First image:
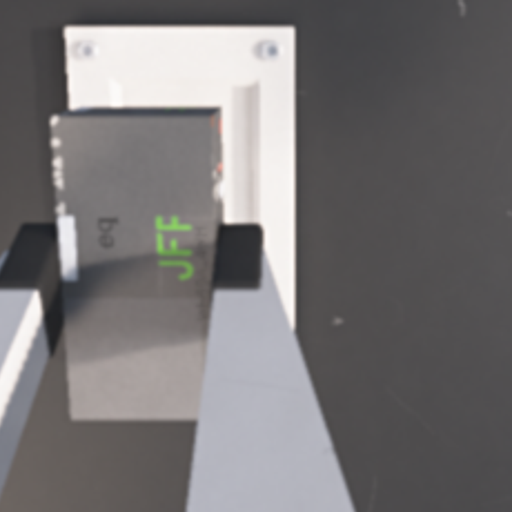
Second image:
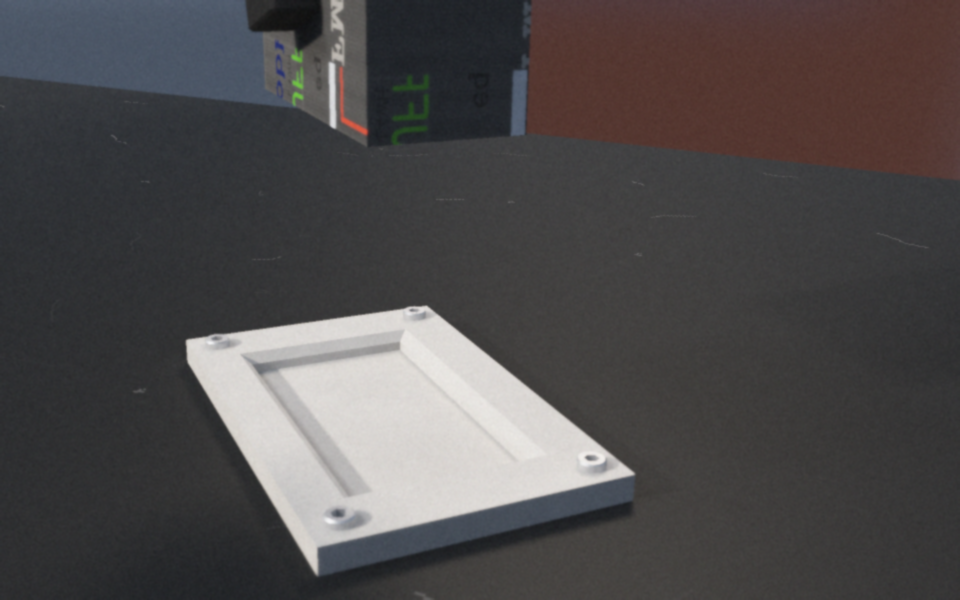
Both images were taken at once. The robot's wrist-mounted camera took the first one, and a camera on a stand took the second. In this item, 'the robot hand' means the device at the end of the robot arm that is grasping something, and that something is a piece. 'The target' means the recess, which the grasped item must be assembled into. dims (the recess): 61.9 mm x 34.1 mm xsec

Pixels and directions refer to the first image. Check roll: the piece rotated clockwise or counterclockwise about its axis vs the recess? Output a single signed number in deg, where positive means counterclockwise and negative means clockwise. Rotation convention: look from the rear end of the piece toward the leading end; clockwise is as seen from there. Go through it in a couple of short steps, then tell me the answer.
Across its leading end, its midline runs from (90, 243) to (225, 243)
Matched to the recess, that would run from (90, 243) to (225, 243)
So it's rolled about 0°
Final answer: 0

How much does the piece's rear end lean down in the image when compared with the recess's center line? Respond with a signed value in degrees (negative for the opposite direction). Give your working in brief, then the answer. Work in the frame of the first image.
Leading end at (157, 243)
20 mm back along its center line: (142, 269)
If it were straight, that would be at (142, 269)
The difference has a component of 0.0 px down in the image
At about 5.39 px/mm, that's 0.0 / 5.39 = 0.0 mm
Its rear end leans asin(0.0 / 20) = 0° that way
Final answer: 0

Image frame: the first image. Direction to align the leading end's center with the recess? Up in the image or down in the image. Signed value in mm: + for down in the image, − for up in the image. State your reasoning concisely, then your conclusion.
Leading end at (157, 243), recess at (188, 205)
Gap along the axis ≈ 57.2 mm
Pushed straight in, it lands at (188, 194)
Its miss has a component of 11.4 px up in the image
Scale that way ≈ 3.75 px/mm
Offset = 11.4 / 3.75 = 3.0 mm
Final answer: 3.0

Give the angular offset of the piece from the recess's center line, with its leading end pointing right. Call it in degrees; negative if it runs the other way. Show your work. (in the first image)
Leading end at (157, 243)
20 mm back along its center line: (142, 269)
If it were straight, that would be at (142, 269)
The difference has a component of 0.1 px right
At about 5.57 px/mm, that's 0.1 / 5.57 = 0.0 mm
Its rear end leans asin(0.0 / 20) = 0° that way
Final answer: 0
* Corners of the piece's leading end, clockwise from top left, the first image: (82, 105), (222, 105), (227, 371), (97, 371)
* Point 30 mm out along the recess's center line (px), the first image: (174, 229)
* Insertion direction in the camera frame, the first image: [0.00, -0.26, 0.97]
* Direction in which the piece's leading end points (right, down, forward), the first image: [0.00, -0.26, 0.97]
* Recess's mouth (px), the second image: (379, 399)
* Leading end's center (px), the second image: (384, 109)
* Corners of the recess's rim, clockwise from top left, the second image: (251, 355), (400, 333), (532, 452), (351, 490)
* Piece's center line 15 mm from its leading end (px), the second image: (383, 22)
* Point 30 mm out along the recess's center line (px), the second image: (378, 253)
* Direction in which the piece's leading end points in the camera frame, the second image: [-0.02, 0.94, 0.34]
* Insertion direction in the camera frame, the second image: [-0.03, 0.94, 0.34]
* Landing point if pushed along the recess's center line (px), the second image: (385, 406)

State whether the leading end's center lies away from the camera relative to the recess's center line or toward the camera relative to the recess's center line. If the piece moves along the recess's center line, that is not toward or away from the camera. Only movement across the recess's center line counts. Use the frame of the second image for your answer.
Toward

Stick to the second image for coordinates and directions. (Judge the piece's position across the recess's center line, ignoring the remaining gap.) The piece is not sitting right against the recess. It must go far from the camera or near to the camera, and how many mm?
Far from the camera, by 2.8 mm.
